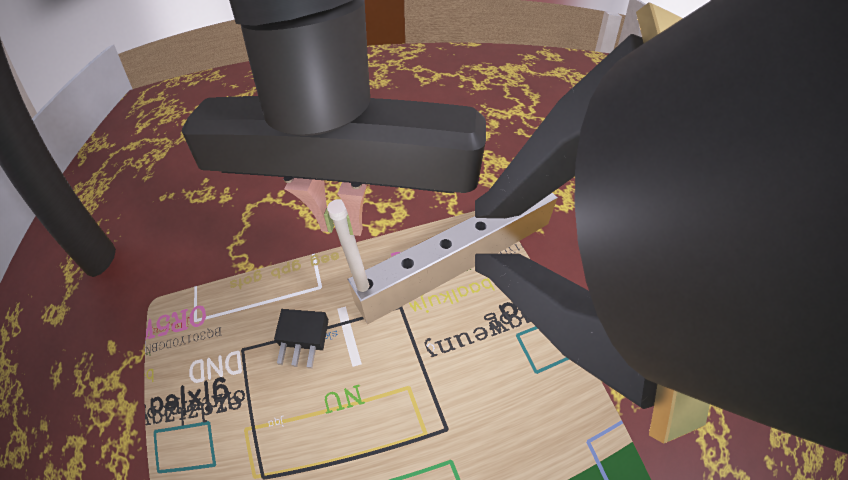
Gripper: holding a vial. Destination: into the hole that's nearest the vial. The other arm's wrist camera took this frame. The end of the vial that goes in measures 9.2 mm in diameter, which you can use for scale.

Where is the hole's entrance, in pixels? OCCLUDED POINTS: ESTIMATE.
(366, 284)
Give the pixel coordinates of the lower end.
(363, 286)
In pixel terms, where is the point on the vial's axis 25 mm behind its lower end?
(356, 266)
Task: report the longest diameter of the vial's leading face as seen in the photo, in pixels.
12
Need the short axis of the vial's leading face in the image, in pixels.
10
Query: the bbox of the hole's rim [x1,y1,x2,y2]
[360, 278, 373, 289]
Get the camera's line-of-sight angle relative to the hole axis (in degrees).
33.1
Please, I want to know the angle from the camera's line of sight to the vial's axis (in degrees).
33.9
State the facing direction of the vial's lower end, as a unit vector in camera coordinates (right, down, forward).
[0.06, 0.63, 0.77]
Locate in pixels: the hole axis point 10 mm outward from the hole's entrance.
(364, 276)
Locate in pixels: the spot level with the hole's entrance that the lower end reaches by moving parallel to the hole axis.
(363, 287)
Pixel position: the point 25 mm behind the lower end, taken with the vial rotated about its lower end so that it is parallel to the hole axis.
(358, 266)
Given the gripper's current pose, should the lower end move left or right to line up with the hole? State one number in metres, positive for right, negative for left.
0.0029
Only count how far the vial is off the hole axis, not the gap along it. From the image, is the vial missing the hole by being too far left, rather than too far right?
Yes
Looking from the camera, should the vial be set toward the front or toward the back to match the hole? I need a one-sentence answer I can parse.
It should be set toward the back.
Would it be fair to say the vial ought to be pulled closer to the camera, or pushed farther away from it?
pushed
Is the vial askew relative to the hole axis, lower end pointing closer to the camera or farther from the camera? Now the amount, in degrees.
1.0 degrees closer
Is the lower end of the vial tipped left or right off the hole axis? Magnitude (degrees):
2.7 degrees right
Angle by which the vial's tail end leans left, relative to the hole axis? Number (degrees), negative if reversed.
2.7
